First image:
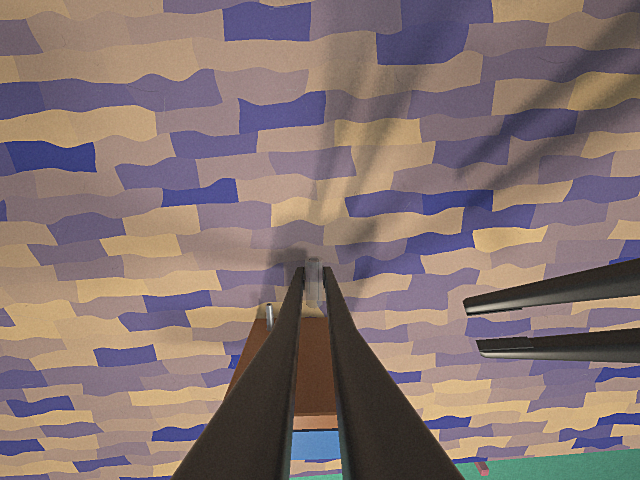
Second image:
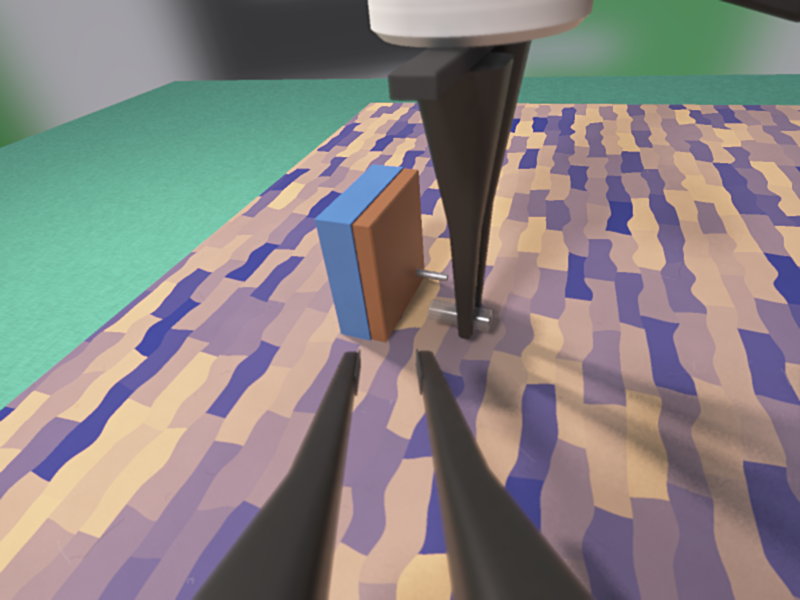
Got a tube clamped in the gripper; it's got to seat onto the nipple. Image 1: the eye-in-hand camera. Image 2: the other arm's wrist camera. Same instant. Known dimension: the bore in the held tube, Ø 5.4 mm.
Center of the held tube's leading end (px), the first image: [314, 303]
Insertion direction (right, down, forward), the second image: [-0.92, -0.18, 0.34]
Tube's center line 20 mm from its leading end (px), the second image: [469, 317]
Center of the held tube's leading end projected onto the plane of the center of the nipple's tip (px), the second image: [430, 309]
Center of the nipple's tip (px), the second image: [447, 277]
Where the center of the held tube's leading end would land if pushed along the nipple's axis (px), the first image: [314, 303]
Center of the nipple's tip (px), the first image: [268, 304]
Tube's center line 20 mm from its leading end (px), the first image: [313, 274]
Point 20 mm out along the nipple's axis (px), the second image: [483, 283]
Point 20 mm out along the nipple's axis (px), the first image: [266, 275]
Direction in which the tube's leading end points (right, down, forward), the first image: [0.00, 0.96, 0.29]
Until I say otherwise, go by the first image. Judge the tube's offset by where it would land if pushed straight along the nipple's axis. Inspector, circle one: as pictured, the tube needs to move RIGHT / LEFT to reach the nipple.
Left
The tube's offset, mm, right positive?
28.2 mm
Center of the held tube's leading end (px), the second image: [431, 309]
